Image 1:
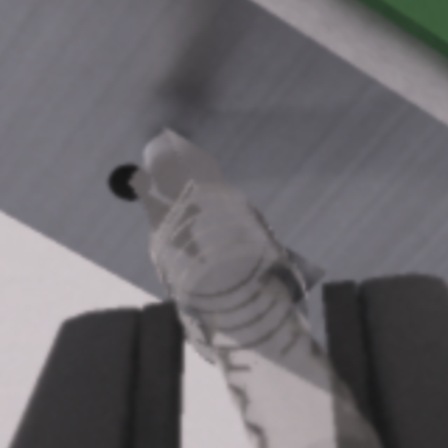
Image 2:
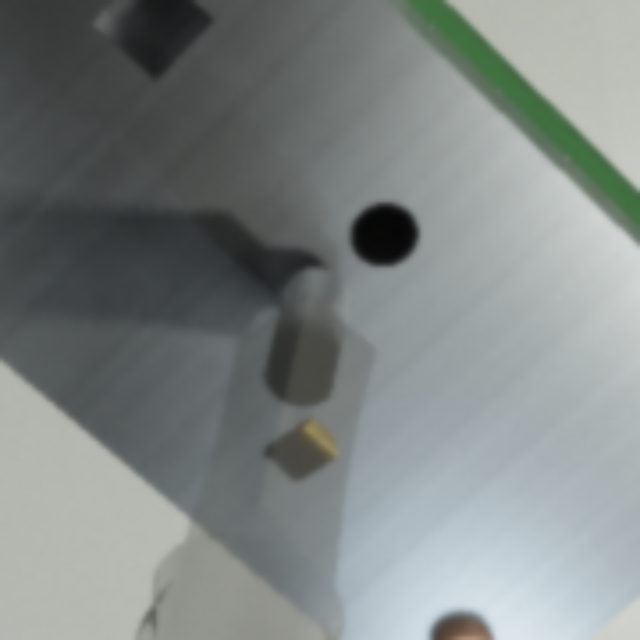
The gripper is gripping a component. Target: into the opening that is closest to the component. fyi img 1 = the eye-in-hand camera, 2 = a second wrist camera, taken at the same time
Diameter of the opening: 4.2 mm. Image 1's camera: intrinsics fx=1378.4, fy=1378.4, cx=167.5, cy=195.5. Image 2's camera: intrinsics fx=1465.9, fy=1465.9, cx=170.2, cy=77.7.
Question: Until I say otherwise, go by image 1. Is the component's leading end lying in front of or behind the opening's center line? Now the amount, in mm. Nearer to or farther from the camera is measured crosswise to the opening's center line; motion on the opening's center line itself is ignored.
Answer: in front, 4.3 mm

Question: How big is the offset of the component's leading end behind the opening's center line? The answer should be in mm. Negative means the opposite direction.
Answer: -4.3
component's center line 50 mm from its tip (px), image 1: [282, 384]
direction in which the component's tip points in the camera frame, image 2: [0.22, -0.48, 0.85]
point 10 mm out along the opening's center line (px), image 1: [122, 242]
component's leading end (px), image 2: [318, 293]
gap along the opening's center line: 1.2 mm
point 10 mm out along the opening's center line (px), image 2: [410, 306]
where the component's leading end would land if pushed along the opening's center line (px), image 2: [316, 285]
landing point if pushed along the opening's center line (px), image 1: [165, 148]
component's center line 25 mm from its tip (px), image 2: [243, 622]

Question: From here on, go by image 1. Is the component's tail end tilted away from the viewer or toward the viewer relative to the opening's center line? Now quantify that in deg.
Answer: toward, 16°

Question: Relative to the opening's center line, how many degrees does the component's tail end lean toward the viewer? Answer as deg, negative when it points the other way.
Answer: 16
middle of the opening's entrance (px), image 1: [129, 182]
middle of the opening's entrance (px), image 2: [384, 235]
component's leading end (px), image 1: [164, 154]

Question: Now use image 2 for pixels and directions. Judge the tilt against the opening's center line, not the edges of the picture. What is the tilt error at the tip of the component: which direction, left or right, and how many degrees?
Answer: Right, 16°

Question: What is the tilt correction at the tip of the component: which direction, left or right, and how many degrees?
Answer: Left, 16°
